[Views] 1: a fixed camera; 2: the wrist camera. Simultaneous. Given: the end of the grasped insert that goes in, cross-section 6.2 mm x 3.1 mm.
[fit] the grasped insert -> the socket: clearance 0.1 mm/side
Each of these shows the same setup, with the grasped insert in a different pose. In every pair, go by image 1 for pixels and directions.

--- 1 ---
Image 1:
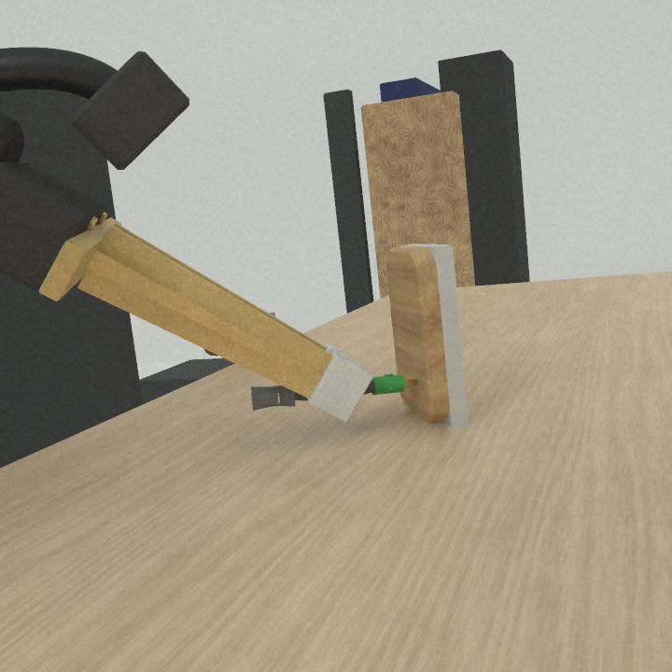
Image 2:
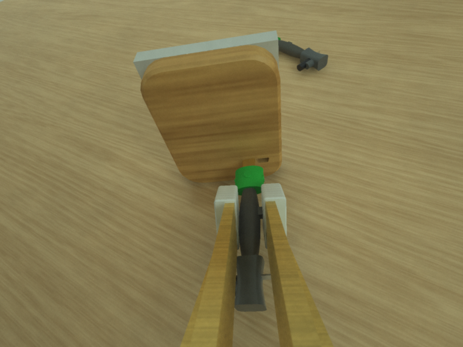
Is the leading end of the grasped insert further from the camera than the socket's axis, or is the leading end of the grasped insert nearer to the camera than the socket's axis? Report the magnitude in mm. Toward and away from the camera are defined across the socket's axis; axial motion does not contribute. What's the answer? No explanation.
further, 6 mm
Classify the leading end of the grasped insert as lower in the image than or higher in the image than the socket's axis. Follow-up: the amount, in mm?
higher, 2 mm
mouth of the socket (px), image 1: [422, 387]

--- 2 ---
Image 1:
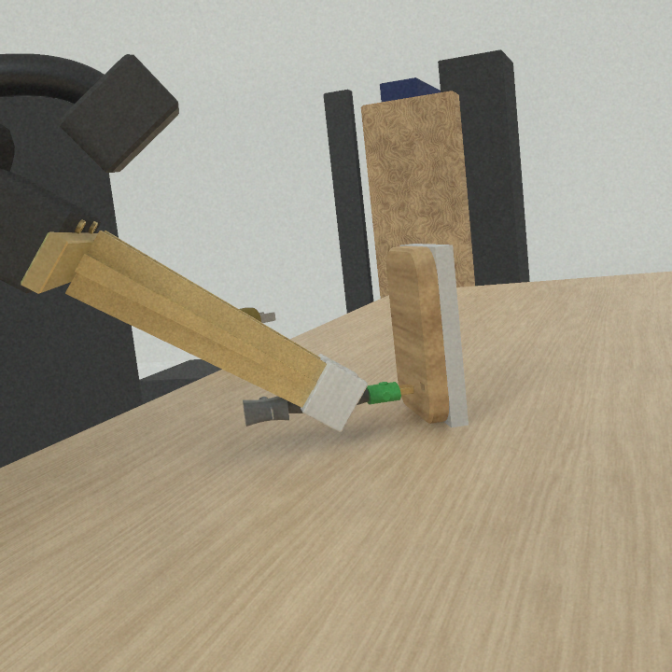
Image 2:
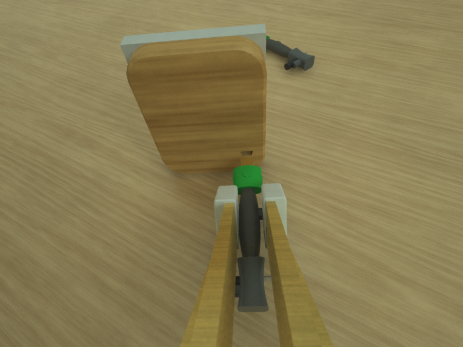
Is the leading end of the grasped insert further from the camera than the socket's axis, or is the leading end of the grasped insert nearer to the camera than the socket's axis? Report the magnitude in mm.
0 mm
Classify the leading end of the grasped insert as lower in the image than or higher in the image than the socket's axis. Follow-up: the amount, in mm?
0 mm
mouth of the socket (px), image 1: [422, 387]

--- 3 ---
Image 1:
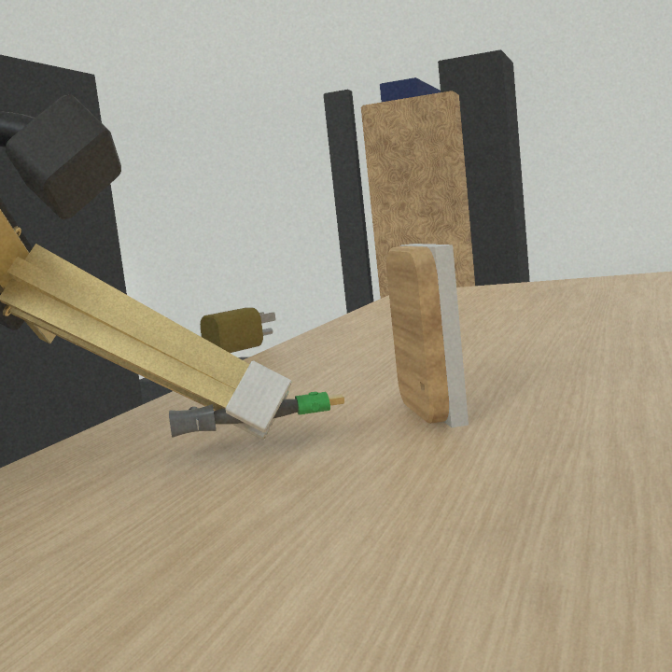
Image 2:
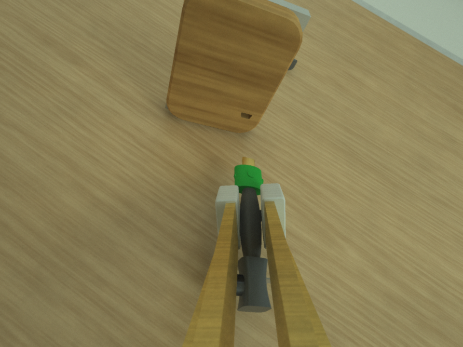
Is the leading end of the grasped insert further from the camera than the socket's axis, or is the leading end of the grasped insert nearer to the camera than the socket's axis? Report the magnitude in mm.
0 mm
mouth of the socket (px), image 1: [422, 387]

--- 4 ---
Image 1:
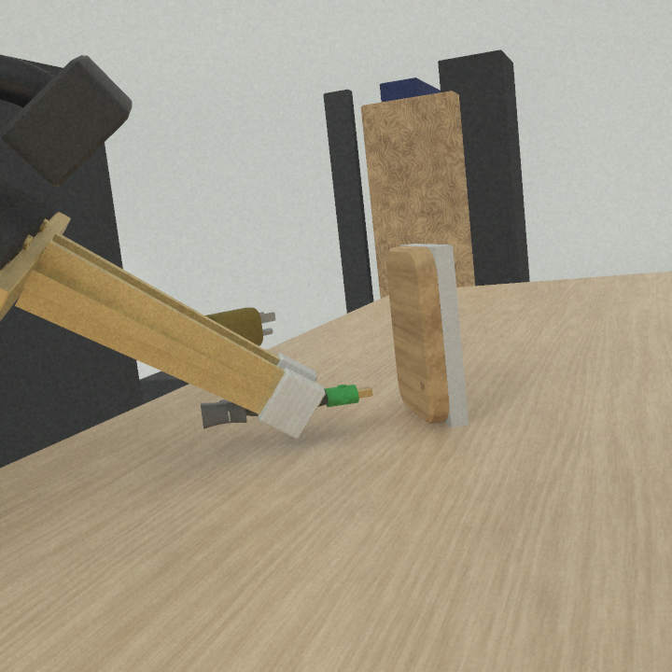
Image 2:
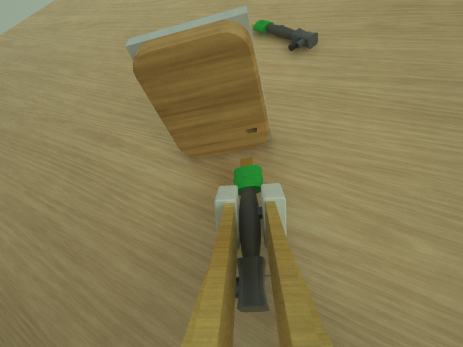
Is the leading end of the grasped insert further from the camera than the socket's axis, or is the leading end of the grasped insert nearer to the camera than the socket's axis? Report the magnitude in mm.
further, 3 mm
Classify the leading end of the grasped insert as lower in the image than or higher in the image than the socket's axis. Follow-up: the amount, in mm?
higher, 1 mm
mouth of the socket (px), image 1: [422, 387]

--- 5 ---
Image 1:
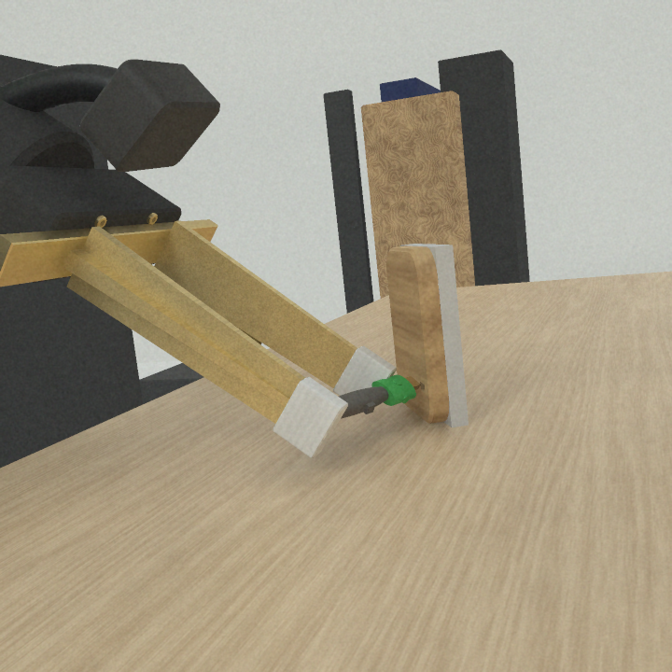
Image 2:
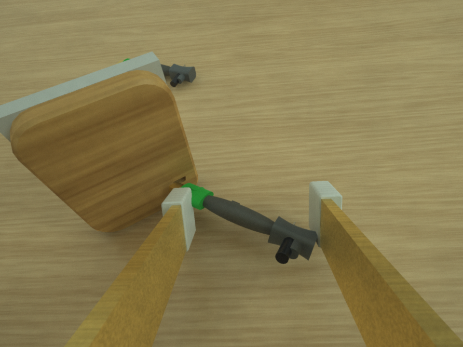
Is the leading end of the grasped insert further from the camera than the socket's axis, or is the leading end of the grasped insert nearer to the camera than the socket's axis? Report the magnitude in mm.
further, 4 mm
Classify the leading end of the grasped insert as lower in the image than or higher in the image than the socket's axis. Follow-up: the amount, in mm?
higher, 2 mm
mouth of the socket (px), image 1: [422, 387]

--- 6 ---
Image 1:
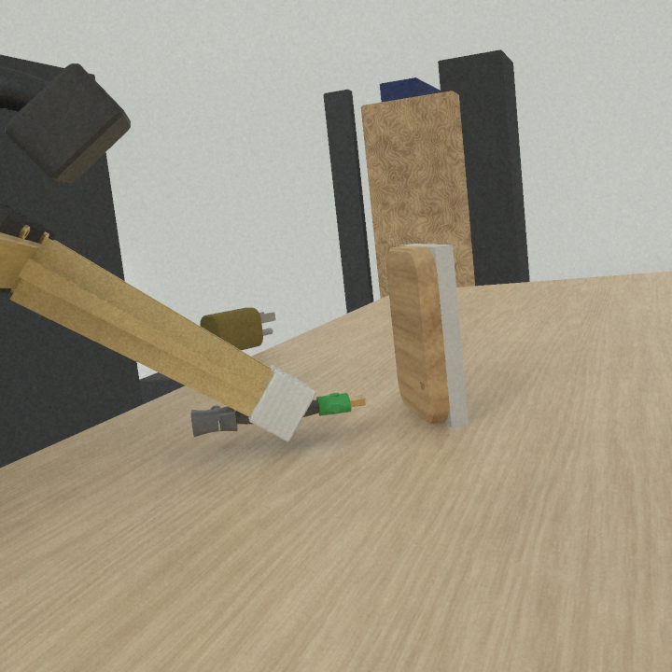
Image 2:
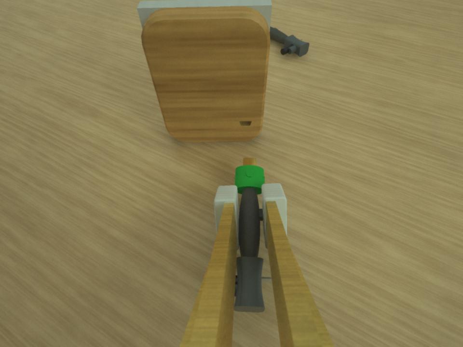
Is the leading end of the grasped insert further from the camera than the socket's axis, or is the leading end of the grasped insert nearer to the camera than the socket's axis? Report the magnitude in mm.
nearer, 1 mm
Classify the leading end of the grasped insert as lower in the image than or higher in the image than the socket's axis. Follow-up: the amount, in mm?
lower, 2 mm
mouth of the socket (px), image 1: [422, 387]
